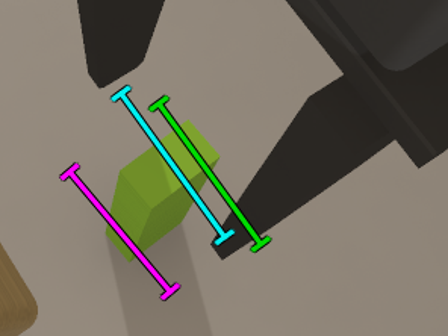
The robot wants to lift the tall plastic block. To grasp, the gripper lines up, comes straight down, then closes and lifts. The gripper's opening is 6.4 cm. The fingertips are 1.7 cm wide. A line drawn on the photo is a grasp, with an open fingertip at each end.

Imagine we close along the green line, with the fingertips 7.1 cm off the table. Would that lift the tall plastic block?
Yes
